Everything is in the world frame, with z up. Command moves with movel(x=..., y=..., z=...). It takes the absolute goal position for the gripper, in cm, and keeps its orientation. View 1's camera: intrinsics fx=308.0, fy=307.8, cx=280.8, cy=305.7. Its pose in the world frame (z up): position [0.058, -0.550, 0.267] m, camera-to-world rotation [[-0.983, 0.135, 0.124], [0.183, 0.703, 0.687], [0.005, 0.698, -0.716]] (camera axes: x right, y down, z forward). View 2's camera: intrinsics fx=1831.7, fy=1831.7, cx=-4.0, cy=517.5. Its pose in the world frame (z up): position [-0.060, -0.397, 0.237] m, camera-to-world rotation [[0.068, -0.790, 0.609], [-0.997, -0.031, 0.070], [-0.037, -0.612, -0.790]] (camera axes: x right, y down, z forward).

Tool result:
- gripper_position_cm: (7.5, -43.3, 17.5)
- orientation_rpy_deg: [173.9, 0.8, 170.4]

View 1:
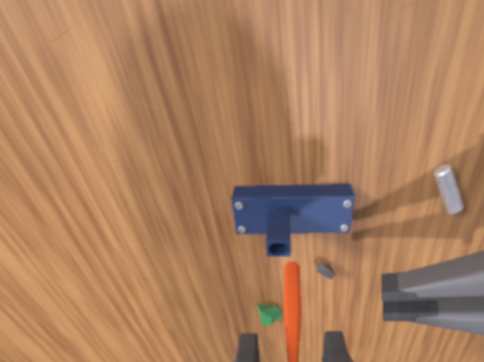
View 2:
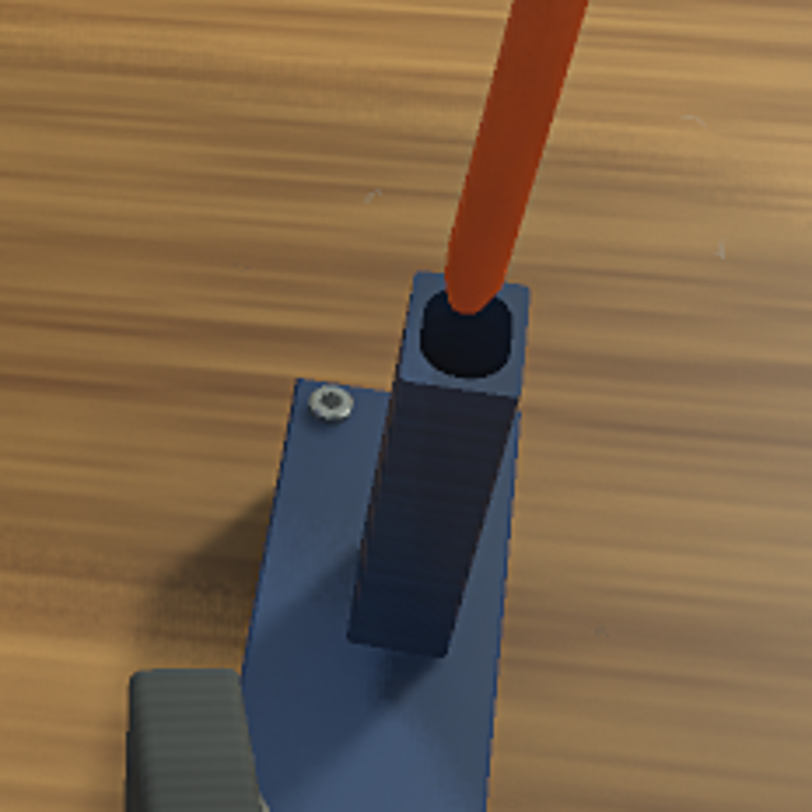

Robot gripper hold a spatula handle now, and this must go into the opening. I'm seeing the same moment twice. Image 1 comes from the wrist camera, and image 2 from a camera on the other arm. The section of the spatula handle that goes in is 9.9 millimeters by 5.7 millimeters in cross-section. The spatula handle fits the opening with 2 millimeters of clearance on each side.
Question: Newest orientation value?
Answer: [173.9, 0.8, 170.4]
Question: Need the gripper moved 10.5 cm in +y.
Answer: movel(x=7.5, y=-32.8, z=17.5)
